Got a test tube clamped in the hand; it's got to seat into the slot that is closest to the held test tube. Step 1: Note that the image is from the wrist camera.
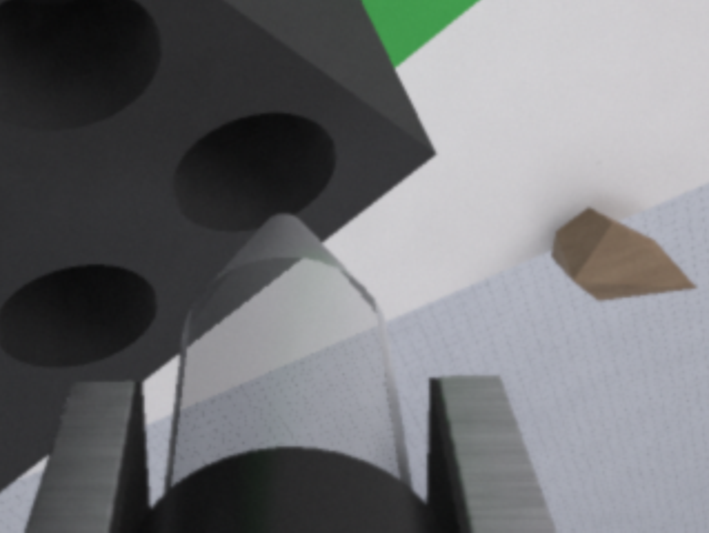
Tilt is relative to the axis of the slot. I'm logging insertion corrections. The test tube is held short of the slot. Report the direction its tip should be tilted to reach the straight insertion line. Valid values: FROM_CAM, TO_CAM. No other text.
TO_CAM

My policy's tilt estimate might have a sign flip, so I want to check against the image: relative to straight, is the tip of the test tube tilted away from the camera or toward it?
The tip is tilted away from the camera.

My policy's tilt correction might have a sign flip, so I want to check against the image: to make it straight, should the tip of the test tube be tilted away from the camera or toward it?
The tip should be tilted toward the camera.

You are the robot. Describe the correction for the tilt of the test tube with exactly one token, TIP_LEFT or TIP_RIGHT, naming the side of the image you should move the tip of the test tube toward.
TIP_LEFT

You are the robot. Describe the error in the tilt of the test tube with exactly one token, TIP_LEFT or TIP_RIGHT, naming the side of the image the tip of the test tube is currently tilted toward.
TIP_RIGHT

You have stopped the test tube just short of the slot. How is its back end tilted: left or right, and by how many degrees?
Left, 10°

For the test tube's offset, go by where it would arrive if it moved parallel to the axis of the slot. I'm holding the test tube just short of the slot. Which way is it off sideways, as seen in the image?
Right.

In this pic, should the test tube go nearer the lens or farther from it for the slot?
Farther

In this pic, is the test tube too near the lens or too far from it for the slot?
Too near

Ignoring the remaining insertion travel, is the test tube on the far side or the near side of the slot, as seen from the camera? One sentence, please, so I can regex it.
It is on the near side.
